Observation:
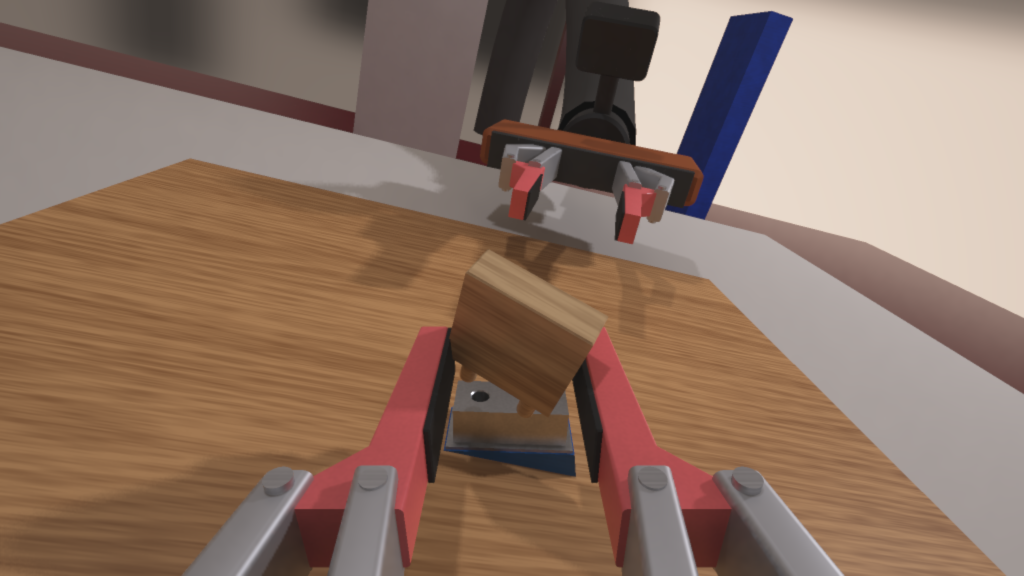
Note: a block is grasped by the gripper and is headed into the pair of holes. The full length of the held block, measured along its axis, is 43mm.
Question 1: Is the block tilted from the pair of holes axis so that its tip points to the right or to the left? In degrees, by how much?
Left, 12°
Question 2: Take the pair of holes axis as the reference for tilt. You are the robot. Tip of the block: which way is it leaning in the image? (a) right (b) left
b
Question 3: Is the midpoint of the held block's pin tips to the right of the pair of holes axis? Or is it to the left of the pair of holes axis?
Left
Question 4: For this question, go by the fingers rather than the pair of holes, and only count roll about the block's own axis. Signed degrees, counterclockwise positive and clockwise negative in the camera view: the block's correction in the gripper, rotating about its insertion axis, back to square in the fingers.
28°
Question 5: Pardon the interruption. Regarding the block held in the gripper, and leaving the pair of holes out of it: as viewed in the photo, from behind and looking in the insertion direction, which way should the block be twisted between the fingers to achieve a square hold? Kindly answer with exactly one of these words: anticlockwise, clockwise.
anticlockwise
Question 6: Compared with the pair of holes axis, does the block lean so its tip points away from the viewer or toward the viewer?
Away
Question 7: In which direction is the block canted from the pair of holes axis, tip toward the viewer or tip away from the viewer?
Away
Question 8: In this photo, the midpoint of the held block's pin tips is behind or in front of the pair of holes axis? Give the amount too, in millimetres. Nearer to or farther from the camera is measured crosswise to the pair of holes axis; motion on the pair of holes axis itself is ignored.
In front, 9.2 mm
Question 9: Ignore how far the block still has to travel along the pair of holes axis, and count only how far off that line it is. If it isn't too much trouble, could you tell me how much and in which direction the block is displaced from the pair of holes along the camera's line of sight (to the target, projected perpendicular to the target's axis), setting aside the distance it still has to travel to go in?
9.2 mm toward the camera
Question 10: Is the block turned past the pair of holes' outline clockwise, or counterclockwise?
clockwise
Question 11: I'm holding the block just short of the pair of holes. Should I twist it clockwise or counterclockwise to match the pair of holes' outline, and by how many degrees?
Counterclockwise, 25 degrees.
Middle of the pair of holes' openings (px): (511, 396)
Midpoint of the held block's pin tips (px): (495, 393)
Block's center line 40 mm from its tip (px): (534, 302)
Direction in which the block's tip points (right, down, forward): [-0.24, 0.65, 0.72]
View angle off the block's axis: 32°
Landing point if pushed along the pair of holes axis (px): (494, 416)
